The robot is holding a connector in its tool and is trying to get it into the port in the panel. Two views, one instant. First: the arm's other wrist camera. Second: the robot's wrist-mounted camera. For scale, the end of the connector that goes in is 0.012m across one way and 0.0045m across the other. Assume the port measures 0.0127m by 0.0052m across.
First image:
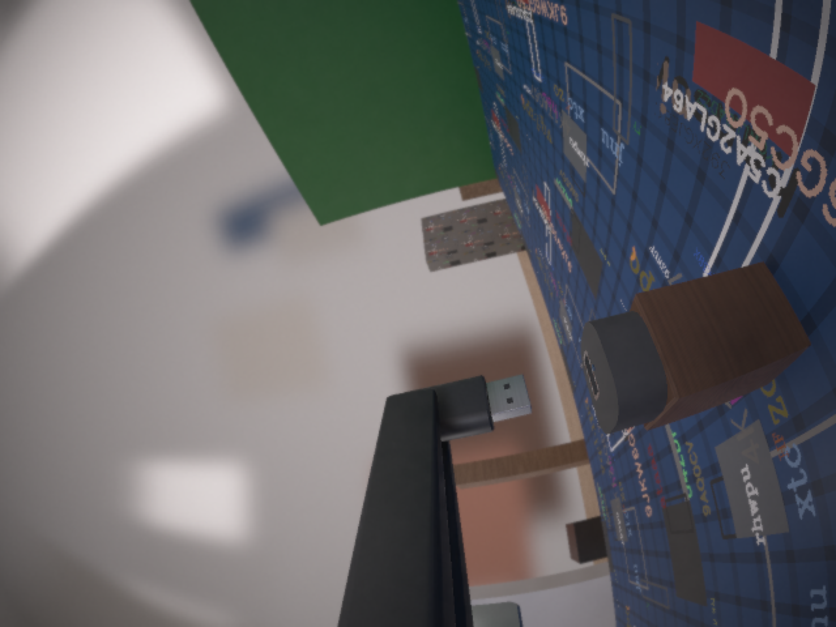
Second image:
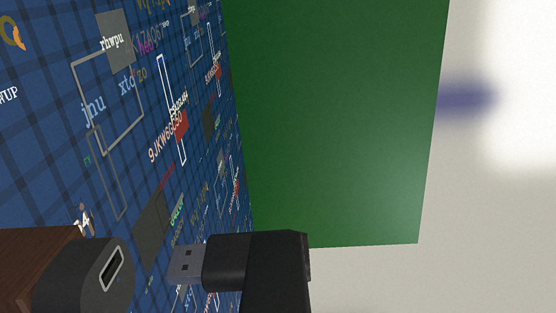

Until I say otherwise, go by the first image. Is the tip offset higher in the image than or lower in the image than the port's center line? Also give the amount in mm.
0.9 mm lower

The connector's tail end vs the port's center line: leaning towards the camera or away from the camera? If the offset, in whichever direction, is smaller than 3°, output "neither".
neither

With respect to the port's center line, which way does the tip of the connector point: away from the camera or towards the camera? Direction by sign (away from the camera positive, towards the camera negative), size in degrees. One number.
-2

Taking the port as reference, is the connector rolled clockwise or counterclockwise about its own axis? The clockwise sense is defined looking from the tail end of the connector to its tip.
Counterclockwise
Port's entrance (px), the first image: (591, 375)
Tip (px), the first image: (527, 393)
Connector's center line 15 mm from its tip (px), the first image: (479, 404)
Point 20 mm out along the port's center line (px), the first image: (528, 389)
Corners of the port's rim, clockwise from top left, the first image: (586, 353), (598, 390), (595, 397), (584, 360)
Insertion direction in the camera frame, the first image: [0.96, -0.21, -0.18]
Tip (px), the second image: (171, 264)
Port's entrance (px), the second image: (112, 267)
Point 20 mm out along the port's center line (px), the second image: (171, 264)
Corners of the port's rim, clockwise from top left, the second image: (118, 248), (122, 259), (105, 288), (100, 276)
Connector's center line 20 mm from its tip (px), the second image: (232, 261)
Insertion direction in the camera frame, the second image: [-1.00, 0.06, 0.06]
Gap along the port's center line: 20.4 mm
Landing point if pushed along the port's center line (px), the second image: (110, 267)
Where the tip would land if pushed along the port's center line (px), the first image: (591, 378)
